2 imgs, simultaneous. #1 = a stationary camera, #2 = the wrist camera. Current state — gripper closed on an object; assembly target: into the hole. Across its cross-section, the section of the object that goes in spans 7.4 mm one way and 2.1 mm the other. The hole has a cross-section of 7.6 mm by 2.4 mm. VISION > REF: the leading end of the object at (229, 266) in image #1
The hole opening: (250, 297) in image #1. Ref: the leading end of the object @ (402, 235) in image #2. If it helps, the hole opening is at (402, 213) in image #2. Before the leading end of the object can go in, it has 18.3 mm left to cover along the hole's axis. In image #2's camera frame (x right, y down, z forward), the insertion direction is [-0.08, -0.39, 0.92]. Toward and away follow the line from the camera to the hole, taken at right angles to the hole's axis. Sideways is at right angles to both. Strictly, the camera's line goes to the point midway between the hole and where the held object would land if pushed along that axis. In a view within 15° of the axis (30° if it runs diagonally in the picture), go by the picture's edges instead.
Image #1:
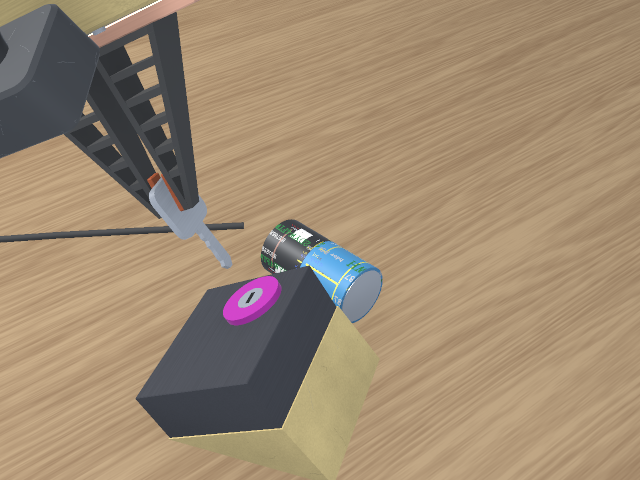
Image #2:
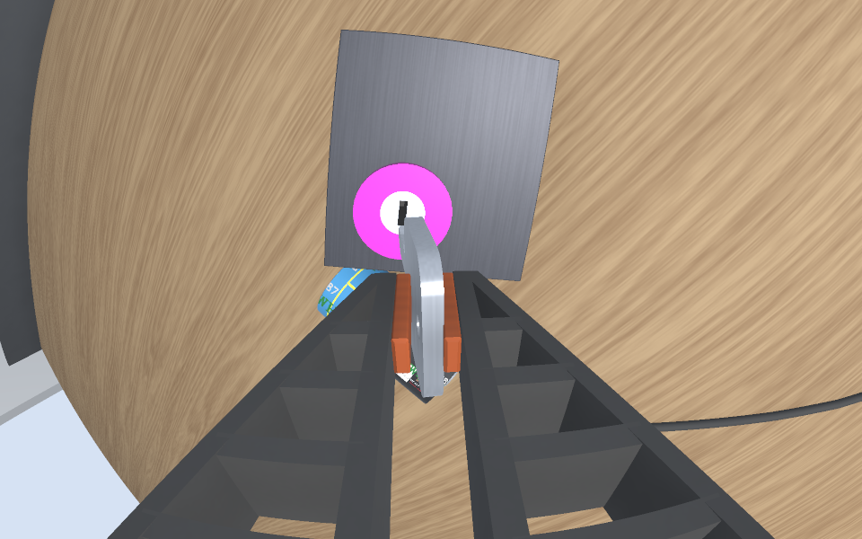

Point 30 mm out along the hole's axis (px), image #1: (214, 248)
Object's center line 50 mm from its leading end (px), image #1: (160, 180)
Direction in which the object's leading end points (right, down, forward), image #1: [0.54, 0.75, 0.39]
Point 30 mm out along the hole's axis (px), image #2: (404, 247)
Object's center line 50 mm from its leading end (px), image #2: (433, 343)
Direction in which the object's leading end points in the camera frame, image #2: [-0.15, -0.39, 0.91]
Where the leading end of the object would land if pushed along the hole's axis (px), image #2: (402, 216)
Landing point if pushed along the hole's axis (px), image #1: (251, 296)

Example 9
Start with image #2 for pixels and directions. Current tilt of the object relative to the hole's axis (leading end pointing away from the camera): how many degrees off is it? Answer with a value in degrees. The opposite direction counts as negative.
-1

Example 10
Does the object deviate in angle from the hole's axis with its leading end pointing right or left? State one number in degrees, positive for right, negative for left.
-4

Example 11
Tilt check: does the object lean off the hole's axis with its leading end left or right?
Left

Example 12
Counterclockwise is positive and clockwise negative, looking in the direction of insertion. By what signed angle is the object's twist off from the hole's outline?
+8°

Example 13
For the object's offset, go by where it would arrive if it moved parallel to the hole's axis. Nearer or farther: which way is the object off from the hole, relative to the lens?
Farther

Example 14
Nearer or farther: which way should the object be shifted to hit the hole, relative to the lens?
Nearer
